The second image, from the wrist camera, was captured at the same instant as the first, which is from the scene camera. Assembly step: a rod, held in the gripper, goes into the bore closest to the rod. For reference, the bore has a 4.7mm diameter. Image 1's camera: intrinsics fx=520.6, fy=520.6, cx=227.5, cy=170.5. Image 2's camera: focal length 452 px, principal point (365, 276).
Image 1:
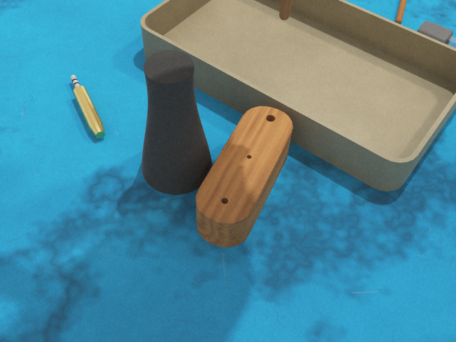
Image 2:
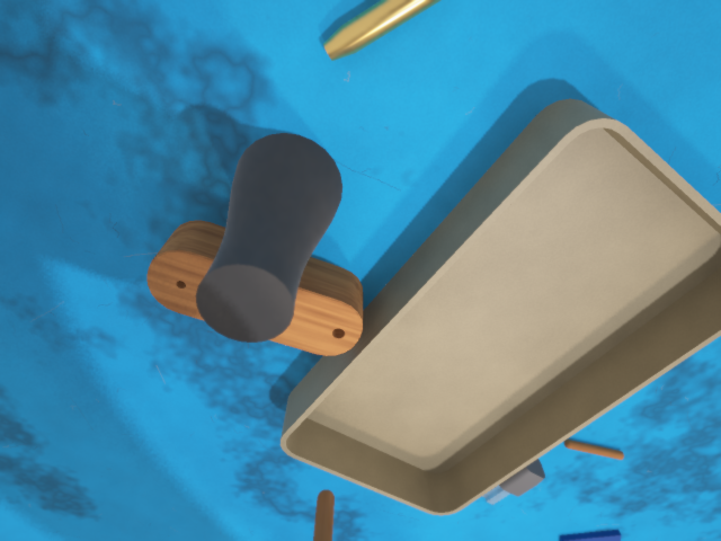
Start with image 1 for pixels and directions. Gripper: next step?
It's lined up and straight, so guide it straight in.
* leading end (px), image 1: (283, 19)
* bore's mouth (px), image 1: (270, 118)
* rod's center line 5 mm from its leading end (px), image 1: (285, 9)
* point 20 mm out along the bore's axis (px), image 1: (274, 90)
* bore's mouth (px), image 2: (338, 333)
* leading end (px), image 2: (326, 491)
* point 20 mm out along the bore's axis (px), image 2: (335, 372)
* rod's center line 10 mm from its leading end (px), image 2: (323, 530)
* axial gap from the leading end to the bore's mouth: 62 mm
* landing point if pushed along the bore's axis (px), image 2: (338, 333)
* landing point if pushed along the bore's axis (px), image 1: (270, 118)
